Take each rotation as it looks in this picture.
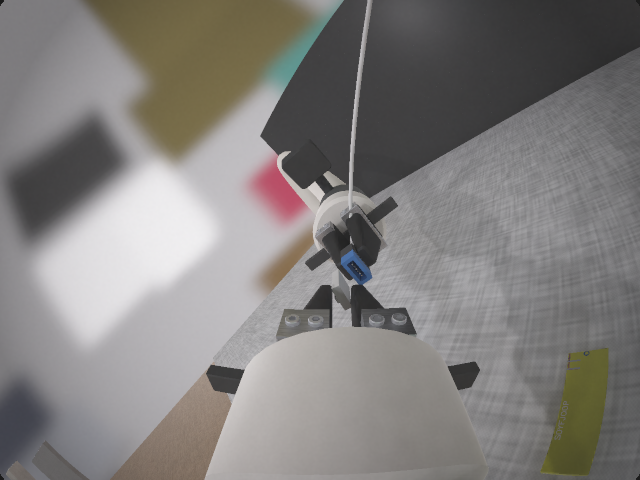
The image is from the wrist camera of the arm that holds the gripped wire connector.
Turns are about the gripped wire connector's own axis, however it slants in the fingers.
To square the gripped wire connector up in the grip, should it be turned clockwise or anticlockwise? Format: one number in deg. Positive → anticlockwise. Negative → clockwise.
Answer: -28
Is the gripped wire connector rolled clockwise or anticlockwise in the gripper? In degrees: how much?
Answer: anticlockwise, 28°
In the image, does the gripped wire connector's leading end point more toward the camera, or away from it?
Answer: away
